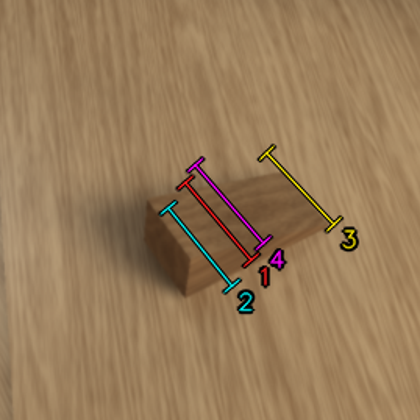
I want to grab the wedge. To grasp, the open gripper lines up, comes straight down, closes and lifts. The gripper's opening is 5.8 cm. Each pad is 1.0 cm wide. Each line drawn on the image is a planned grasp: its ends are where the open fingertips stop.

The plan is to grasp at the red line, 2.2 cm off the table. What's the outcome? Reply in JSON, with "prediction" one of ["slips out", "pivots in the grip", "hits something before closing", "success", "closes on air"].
{"prediction": "success"}
